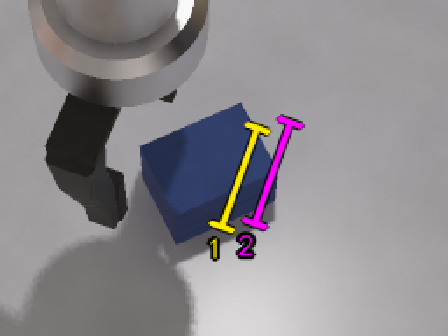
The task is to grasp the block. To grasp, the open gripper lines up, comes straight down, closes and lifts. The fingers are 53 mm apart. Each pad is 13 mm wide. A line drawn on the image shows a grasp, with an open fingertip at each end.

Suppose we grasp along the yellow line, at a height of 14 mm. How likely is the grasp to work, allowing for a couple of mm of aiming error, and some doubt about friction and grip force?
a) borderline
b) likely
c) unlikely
c
